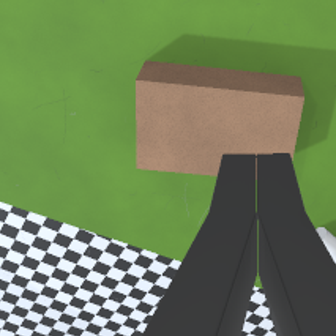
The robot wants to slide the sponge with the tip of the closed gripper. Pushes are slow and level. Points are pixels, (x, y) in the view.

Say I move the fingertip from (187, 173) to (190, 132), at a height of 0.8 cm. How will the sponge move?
It slides, and turns clockwise by about 15° (seen from above).

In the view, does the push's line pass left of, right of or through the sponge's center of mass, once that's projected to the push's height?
Left of it

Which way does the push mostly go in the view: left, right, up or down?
up
